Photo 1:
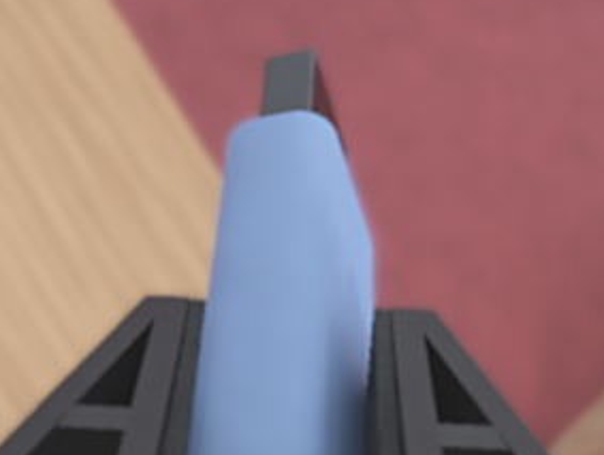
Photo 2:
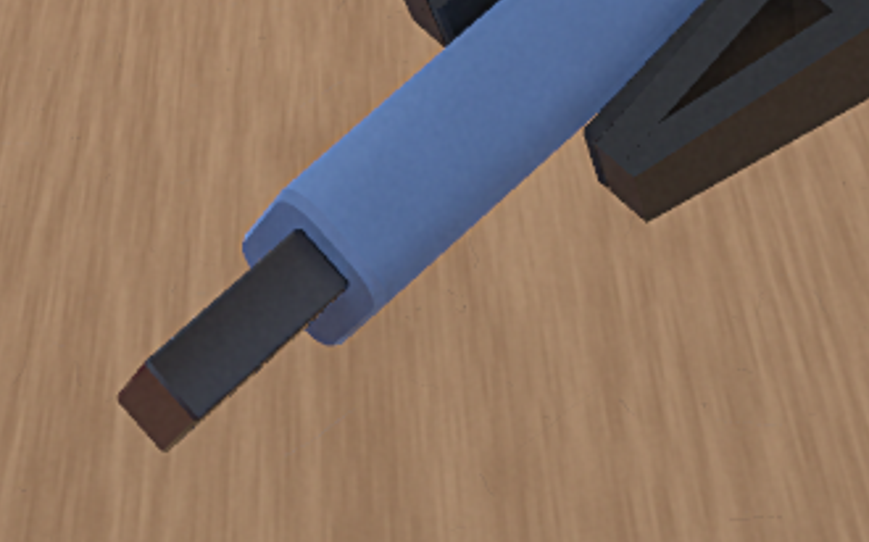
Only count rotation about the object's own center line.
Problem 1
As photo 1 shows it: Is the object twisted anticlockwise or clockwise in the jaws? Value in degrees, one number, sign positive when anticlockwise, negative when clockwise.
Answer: 18
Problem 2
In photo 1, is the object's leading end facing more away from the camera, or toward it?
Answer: Away
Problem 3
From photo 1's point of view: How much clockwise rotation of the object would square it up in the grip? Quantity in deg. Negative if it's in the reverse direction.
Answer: 18
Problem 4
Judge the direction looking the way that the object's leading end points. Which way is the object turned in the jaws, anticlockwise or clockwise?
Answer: Anticlockwise
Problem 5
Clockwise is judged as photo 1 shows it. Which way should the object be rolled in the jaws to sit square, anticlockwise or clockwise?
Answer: Clockwise
